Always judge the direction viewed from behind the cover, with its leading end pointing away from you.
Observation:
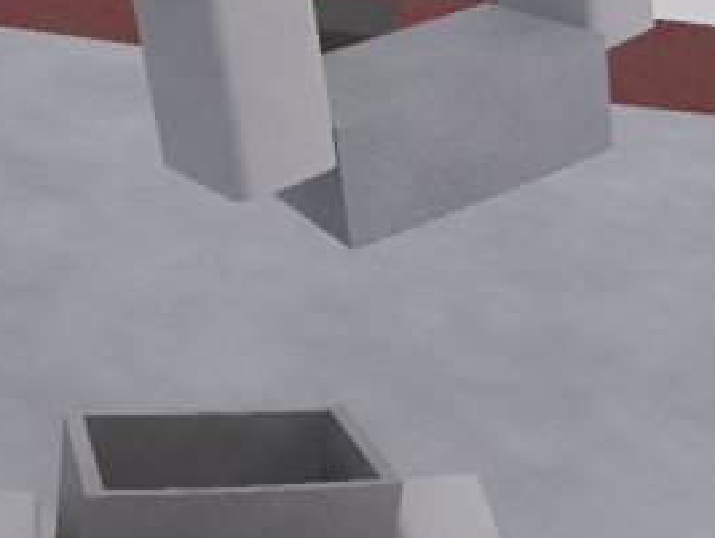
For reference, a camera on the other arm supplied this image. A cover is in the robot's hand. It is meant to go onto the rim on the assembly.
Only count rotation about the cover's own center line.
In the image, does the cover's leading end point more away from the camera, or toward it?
away

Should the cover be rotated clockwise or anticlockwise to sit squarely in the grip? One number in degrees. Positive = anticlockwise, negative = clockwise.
8
